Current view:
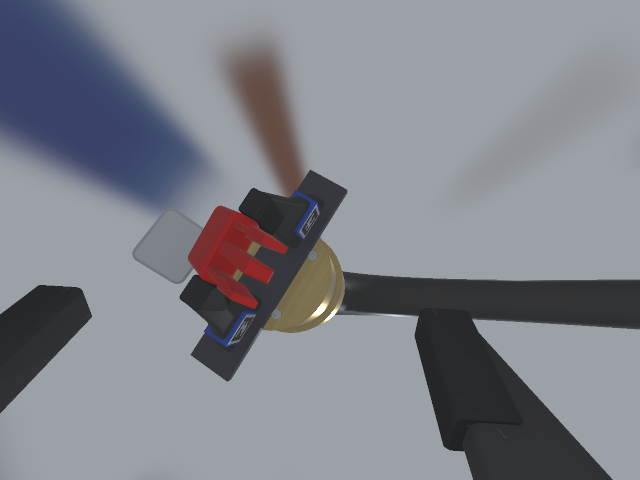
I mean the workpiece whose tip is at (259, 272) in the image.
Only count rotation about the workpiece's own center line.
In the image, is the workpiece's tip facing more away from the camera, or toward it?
Toward
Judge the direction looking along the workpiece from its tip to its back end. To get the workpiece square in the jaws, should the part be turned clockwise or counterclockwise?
Clockwise
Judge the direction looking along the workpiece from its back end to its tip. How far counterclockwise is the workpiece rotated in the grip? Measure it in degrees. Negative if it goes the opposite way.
-4.3
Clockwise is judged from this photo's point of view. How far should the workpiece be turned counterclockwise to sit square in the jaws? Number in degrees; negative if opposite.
-4.3
